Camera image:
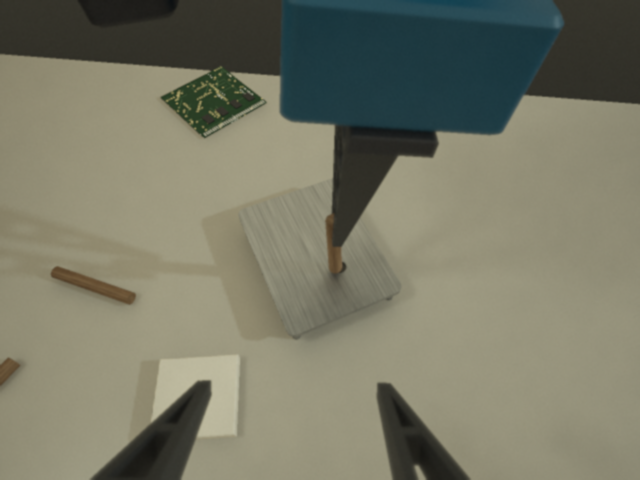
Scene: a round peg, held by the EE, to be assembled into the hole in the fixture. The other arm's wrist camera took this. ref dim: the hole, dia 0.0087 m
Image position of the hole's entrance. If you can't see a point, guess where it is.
(339, 266)

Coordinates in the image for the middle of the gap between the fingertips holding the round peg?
(336, 233)

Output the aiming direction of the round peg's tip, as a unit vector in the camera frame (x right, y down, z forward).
[0.05, 0.45, 0.89]

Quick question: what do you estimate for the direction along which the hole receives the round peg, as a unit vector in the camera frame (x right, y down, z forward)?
[0.01, 0.55, 0.84]

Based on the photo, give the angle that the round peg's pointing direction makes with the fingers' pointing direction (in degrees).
12.2 degrees

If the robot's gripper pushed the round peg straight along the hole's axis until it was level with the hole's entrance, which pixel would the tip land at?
(335, 269)

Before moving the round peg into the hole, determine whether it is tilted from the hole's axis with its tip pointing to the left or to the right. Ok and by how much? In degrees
right, 1.7 degrees

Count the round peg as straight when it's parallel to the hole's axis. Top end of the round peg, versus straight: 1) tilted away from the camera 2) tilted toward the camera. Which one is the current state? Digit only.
2

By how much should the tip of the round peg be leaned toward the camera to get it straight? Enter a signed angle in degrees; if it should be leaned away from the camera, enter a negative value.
6.4°

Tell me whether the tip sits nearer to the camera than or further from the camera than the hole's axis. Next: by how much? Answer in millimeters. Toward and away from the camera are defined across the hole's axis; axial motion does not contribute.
nearer, 2.2 mm

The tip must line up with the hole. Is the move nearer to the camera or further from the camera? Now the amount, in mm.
further, 2.2 mm
